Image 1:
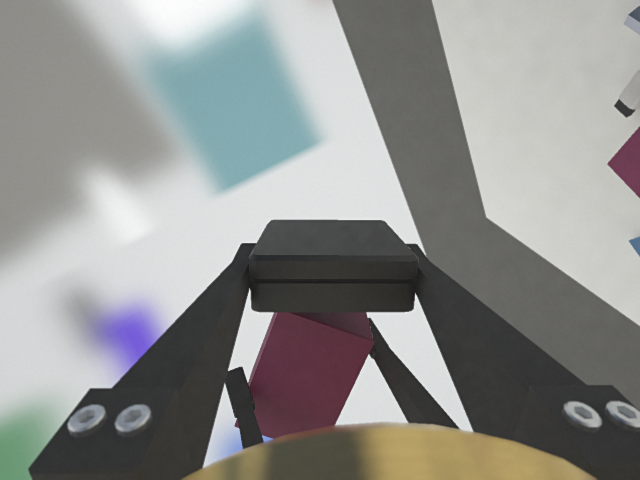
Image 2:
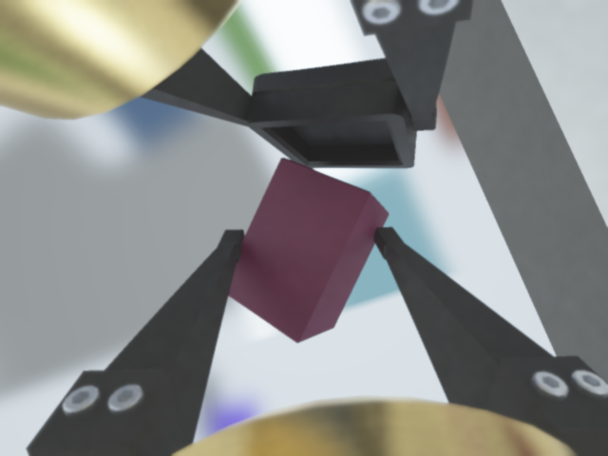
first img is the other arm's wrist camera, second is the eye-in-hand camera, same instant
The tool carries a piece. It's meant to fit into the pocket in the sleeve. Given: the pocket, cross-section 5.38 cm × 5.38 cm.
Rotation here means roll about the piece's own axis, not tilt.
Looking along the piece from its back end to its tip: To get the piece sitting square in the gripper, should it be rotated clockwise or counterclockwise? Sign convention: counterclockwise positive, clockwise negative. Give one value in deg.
-28.5
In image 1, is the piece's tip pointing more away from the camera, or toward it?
toward
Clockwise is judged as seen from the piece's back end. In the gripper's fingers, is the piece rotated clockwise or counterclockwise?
counterclockwise
